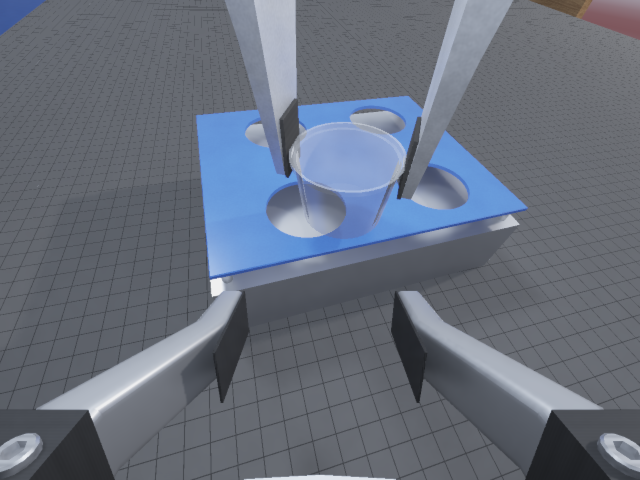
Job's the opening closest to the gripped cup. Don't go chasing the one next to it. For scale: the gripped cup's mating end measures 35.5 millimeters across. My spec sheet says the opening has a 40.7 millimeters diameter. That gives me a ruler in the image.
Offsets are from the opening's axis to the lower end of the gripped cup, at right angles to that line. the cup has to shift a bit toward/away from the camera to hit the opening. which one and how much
away, 9 mm
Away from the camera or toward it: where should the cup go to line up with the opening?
Away from it
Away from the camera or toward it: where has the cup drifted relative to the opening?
Toward it
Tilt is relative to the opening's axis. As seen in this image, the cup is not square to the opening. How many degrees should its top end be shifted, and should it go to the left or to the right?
3 degrees, to the right
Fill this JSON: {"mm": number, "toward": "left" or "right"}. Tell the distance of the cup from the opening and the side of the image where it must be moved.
{"mm": 17, "toward": "left"}
